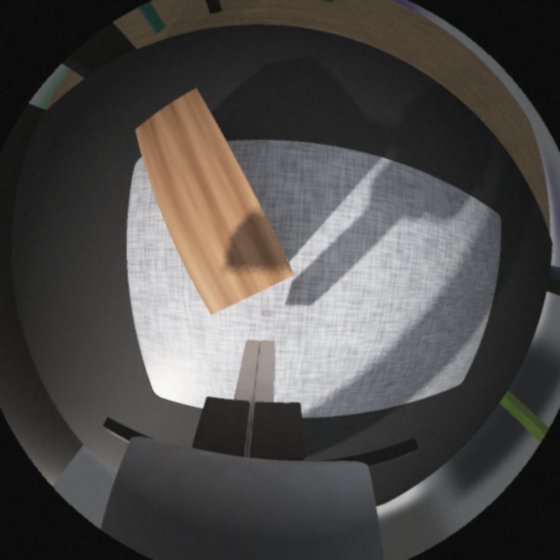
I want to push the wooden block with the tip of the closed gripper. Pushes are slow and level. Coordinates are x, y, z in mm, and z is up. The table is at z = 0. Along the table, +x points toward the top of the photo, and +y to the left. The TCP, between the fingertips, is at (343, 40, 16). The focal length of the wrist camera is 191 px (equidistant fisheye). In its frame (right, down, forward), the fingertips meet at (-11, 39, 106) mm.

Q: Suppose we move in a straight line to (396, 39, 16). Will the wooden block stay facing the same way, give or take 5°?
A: No

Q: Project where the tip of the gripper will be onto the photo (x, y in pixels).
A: (259, 254)

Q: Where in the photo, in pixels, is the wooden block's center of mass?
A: (211, 192)

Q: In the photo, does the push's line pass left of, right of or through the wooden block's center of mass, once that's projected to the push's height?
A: Right of it
